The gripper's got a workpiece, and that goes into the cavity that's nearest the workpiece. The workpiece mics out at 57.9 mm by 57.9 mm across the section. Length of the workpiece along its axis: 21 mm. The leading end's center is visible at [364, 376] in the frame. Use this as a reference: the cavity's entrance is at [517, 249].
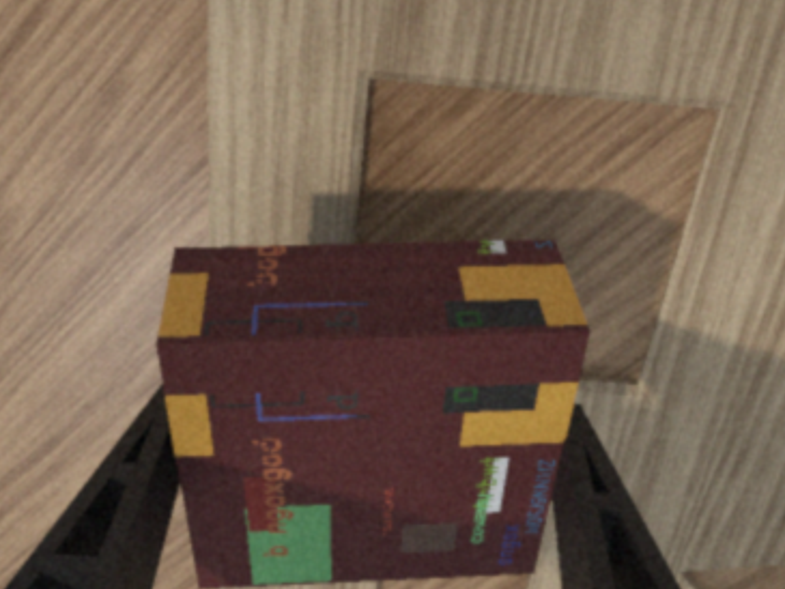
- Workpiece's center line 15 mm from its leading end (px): [369, 446]
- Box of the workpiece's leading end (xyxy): [174, 239, 555, 488]
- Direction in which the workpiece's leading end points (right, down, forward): [-0.06, -0.59, 0.80]
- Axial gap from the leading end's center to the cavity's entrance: 27.1 mm
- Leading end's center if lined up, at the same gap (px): [537, 333]
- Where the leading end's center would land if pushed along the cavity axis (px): [368, 289]
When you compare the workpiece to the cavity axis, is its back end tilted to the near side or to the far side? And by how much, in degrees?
Far side, 8.1°
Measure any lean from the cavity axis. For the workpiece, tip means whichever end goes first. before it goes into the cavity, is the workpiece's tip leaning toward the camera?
yes
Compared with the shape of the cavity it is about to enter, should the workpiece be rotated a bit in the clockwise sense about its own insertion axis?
Yes
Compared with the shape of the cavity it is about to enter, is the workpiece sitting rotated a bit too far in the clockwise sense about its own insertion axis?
No
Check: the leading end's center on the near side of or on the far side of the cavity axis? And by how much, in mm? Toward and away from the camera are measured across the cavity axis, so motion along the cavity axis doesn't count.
Far side, 6.3 mm
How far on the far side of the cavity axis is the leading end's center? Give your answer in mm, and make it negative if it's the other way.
6.3
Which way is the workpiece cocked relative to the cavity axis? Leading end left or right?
Left
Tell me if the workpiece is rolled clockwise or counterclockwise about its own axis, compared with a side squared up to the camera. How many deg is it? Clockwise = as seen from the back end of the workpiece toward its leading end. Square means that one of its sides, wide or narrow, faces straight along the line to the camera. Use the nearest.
Clockwise, 3.9°
